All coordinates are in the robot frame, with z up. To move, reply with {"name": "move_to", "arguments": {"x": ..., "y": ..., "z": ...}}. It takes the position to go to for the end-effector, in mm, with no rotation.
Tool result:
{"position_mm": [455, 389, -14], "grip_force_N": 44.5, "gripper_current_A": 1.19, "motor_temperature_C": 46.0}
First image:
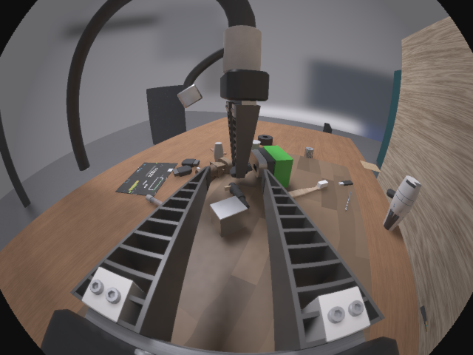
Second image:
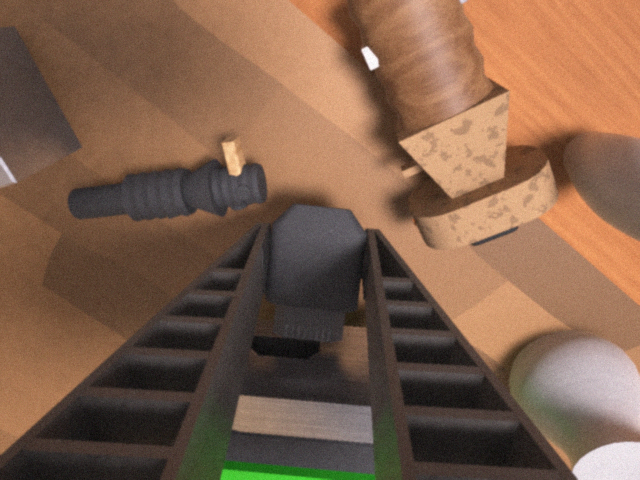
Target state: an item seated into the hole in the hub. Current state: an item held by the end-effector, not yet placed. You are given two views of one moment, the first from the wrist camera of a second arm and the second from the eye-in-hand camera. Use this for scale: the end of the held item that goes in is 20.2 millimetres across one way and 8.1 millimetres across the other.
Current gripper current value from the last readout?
1.19 A
